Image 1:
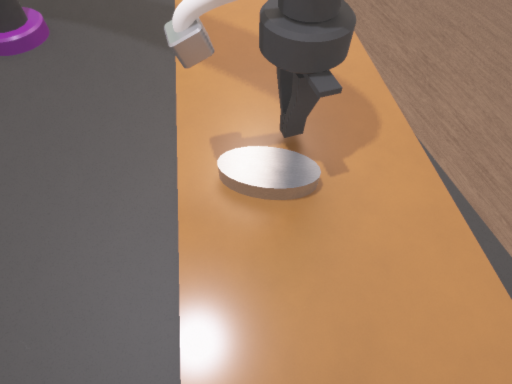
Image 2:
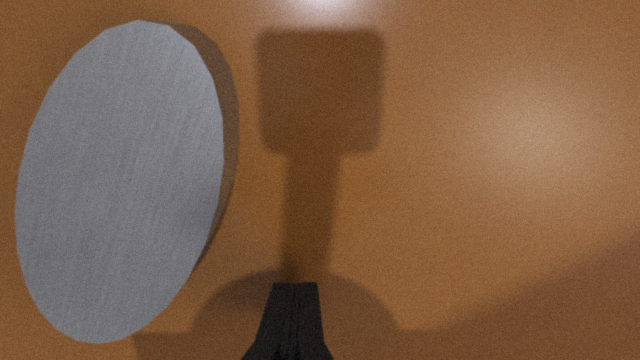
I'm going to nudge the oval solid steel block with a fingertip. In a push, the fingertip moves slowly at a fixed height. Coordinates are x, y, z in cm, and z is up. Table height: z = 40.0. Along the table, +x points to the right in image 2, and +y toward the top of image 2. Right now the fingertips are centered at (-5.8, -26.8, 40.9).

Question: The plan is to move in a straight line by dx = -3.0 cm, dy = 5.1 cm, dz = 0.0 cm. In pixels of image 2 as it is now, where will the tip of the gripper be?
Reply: (184, 163)

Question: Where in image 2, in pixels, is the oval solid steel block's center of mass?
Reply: (132, 194)

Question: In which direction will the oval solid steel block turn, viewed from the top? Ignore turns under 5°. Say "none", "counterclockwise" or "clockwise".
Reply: counterclockwise

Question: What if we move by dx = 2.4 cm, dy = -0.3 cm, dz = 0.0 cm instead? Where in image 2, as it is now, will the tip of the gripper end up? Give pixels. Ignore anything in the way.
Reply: (368, 317)

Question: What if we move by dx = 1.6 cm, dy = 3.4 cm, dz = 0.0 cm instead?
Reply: (347, 215)
